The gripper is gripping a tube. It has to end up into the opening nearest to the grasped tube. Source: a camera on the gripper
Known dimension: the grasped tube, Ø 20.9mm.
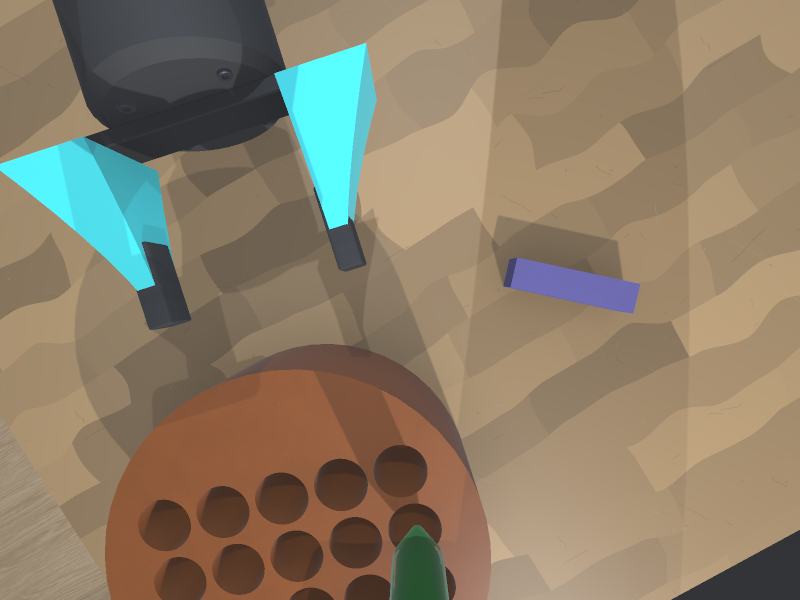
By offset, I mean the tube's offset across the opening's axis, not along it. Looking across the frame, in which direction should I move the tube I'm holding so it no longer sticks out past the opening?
To the left.
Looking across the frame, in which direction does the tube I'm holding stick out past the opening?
To the right.
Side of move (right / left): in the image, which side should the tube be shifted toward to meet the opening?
Left
